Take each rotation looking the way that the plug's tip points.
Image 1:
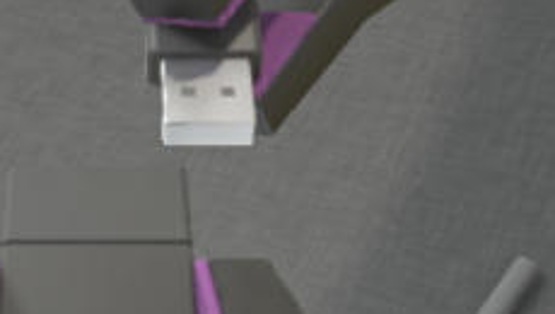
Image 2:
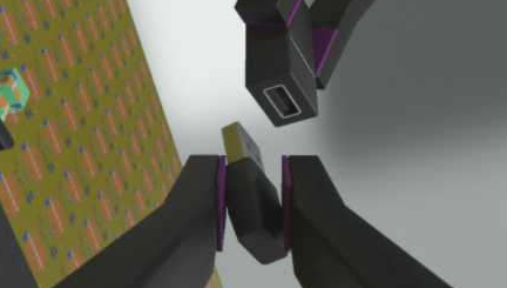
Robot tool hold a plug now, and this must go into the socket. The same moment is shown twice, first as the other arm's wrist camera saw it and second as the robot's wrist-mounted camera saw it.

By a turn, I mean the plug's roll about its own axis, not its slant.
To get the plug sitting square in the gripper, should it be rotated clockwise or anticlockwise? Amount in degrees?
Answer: clockwise, 25°
